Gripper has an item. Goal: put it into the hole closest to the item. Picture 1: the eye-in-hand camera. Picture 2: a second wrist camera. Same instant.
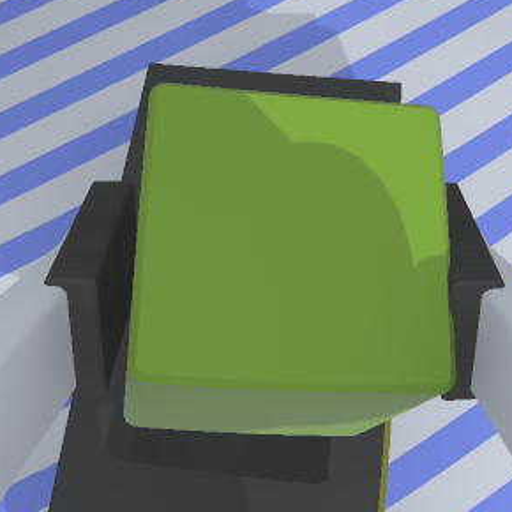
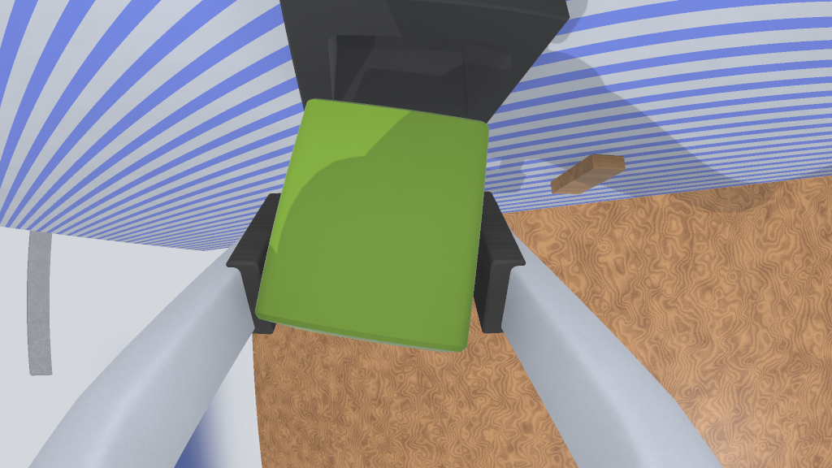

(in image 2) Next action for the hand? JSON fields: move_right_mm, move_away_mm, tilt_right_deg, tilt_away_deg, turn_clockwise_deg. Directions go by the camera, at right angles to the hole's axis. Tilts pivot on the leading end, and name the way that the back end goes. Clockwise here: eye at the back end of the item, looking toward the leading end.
{"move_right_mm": 3.9, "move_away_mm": -3.3, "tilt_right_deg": 10, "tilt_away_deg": 8, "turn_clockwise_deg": 6}
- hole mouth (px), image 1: (230, 369)
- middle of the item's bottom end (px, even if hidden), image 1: (247, 320)
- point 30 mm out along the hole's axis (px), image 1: (220, 310)
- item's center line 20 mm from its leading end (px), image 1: (265, 290)
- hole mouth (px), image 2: (410, 82)
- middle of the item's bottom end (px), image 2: (396, 148)
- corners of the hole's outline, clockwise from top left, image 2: (327, 35), (512, 46), (466, 117), (333, 113)
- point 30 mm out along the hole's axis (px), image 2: (413, 193)
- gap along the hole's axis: 17.3 mm
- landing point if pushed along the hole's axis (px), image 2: (395, 88)
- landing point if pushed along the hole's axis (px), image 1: (251, 352)
